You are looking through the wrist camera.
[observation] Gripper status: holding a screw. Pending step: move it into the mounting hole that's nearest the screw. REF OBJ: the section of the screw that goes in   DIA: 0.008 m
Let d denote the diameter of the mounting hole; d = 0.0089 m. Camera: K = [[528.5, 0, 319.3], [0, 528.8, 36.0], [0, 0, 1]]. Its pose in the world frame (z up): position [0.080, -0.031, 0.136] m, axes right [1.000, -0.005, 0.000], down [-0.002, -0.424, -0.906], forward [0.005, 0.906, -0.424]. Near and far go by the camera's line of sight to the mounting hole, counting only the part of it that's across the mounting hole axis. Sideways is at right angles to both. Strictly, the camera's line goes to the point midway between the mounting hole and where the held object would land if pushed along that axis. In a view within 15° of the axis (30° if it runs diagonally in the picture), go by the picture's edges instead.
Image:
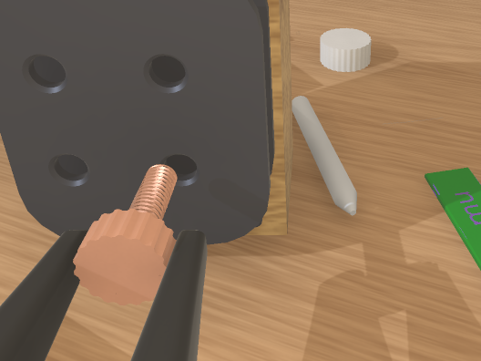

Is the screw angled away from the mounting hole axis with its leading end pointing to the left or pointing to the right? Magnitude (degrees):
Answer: right, 0.7°
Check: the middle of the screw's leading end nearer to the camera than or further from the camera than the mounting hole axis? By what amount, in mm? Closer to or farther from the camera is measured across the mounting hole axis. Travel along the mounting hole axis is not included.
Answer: nearer, 3 mm
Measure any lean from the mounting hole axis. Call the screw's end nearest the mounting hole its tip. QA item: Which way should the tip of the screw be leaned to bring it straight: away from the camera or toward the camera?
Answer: The tip should be leaned 1.6° toward the camera.
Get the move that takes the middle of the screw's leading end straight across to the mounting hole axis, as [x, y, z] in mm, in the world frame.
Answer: [2.3, 0.0, -3.8]
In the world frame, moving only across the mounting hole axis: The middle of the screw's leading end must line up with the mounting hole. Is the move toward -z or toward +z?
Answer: -z
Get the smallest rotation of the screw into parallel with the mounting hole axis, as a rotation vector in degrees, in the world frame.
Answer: [2, 0, 0]
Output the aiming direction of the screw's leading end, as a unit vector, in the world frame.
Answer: [0.01, 1.00, -0.03]
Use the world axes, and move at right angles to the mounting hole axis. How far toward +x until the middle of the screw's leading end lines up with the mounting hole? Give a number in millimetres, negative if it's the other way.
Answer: 2
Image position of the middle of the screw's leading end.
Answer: (162, 176)
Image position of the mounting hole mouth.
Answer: (179, 170)
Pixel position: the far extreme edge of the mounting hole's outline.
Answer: (174, 182)
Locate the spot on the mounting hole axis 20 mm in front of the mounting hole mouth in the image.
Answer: (159, 226)
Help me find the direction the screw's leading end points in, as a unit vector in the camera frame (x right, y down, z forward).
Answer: [0.00, -0.40, 0.92]
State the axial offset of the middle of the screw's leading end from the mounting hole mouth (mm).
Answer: 7 mm
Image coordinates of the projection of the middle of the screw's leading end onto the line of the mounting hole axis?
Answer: (173, 187)
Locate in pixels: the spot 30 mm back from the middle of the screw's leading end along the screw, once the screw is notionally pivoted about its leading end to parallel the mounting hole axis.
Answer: (122, 274)
